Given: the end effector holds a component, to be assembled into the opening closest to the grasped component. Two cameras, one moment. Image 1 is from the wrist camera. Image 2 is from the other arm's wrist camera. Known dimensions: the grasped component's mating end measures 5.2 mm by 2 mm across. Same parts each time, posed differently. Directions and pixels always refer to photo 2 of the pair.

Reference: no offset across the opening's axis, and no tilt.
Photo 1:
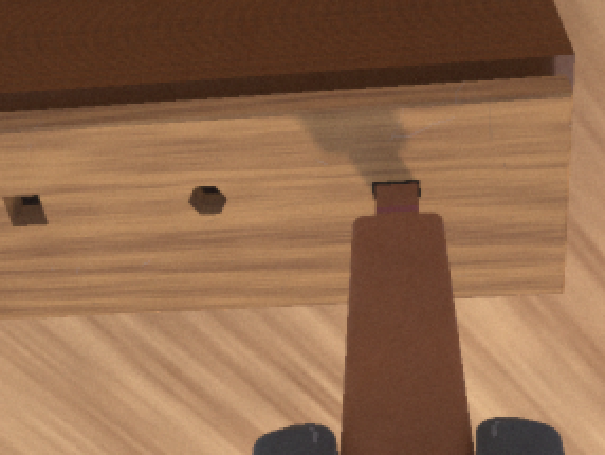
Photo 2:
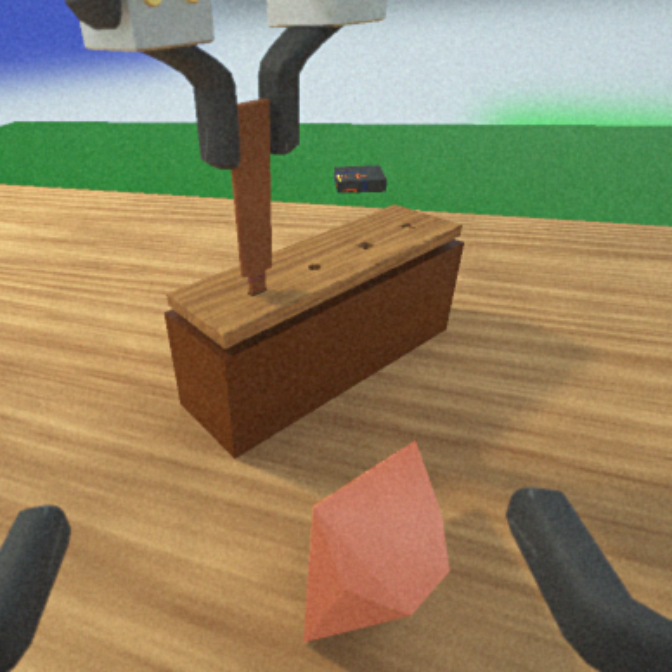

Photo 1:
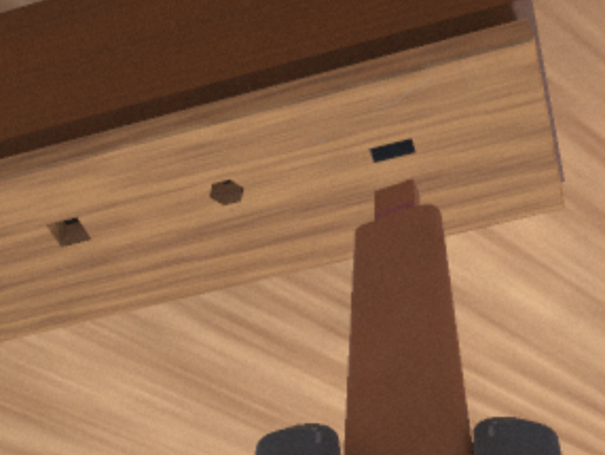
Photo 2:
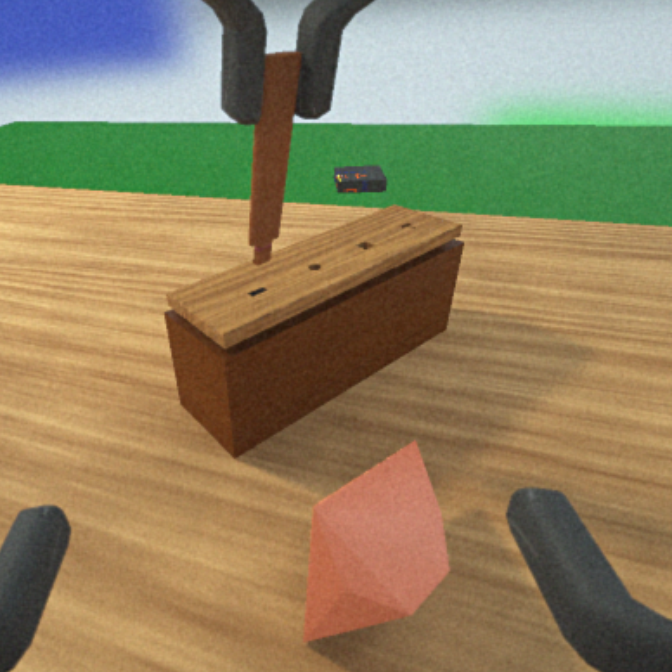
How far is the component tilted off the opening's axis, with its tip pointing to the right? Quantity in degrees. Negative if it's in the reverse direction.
-7
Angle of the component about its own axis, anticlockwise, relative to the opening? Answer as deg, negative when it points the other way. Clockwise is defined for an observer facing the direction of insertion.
8
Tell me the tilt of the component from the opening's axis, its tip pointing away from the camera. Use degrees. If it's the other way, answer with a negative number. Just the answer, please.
4
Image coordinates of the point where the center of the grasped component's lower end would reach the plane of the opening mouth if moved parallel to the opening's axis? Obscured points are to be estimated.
[263, 295]

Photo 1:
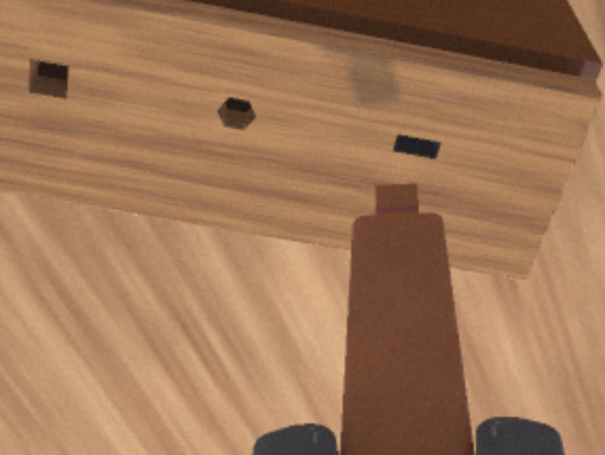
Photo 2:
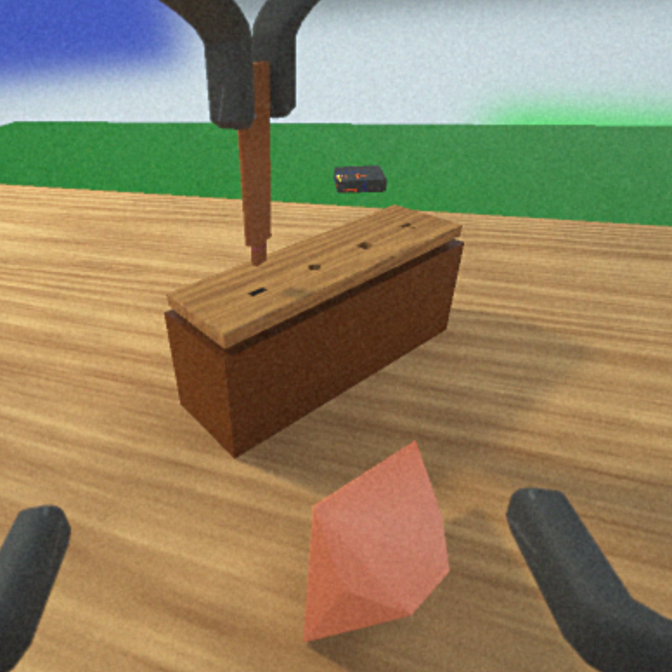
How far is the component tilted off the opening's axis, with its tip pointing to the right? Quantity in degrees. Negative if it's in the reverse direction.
0
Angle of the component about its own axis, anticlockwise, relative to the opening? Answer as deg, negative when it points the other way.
18
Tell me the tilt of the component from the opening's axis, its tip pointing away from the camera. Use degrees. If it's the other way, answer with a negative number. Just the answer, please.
-3
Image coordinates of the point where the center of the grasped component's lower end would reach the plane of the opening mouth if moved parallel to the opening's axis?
[260, 286]

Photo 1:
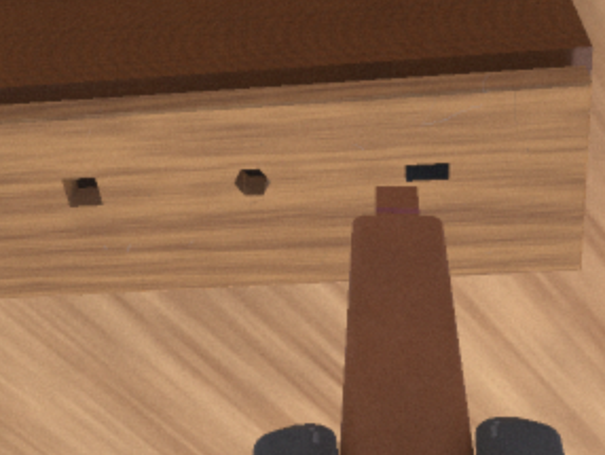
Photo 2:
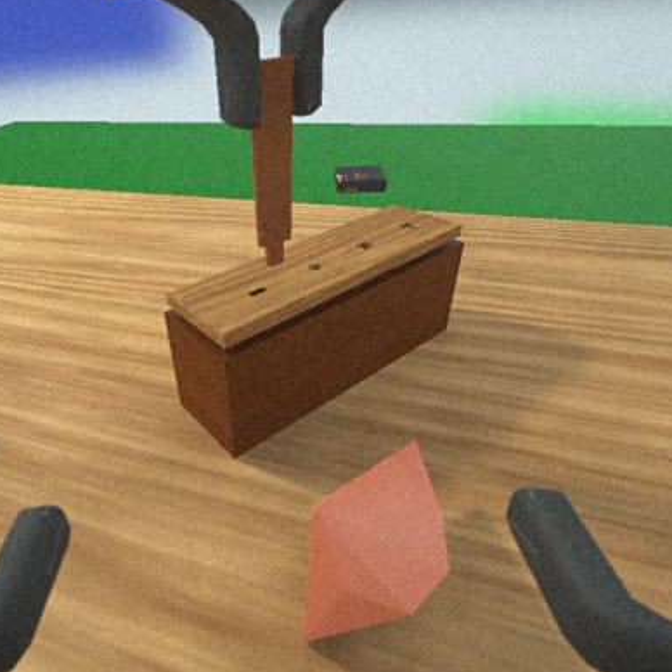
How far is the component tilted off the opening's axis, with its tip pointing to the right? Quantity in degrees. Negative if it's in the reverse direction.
0
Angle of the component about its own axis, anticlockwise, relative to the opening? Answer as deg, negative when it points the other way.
-5
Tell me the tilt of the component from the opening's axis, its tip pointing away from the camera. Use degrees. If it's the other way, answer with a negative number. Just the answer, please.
0
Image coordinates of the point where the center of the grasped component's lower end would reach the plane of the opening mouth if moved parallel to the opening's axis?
[275, 291]

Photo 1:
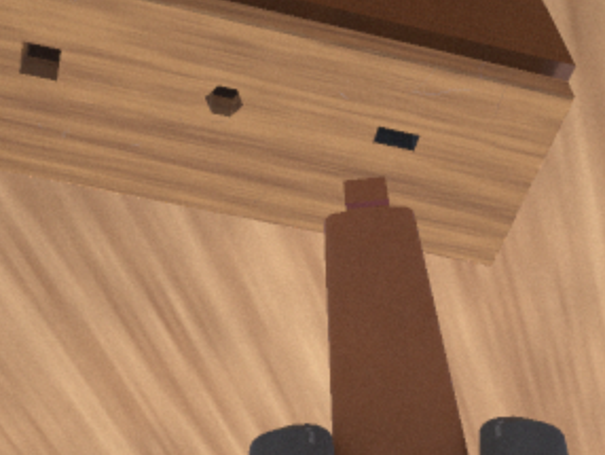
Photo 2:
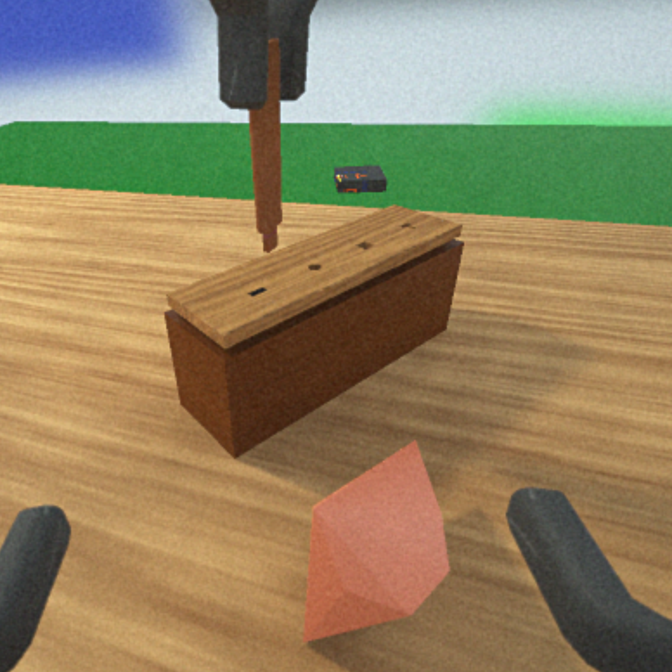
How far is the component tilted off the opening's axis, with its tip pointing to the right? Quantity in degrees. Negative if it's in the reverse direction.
1
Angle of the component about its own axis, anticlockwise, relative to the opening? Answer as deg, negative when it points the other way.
21
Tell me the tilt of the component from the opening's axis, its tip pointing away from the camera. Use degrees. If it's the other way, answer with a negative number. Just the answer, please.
1
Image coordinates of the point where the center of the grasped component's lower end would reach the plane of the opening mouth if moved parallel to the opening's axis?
[271, 286]
